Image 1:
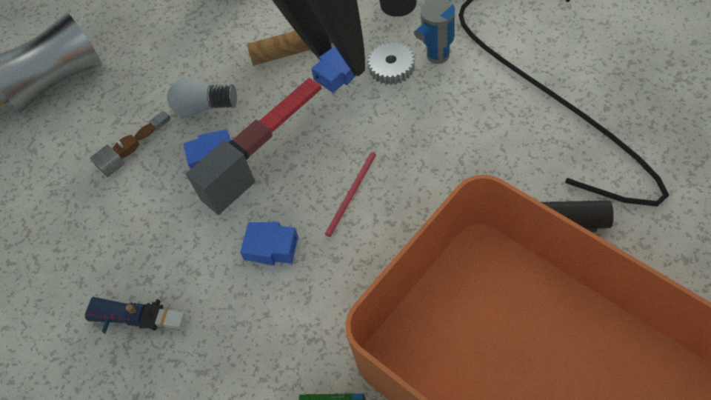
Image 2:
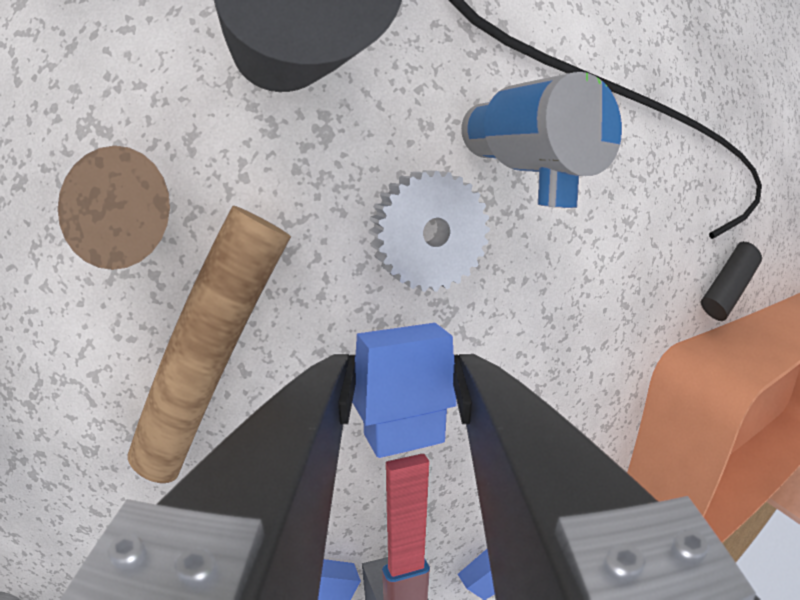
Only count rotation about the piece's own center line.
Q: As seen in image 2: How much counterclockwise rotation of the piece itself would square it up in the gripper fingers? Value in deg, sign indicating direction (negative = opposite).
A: -21

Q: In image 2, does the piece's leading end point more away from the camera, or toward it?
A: away

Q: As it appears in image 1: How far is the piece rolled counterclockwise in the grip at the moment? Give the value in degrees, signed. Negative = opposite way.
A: -21

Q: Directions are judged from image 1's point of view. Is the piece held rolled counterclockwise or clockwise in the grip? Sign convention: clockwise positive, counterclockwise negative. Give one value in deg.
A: +21
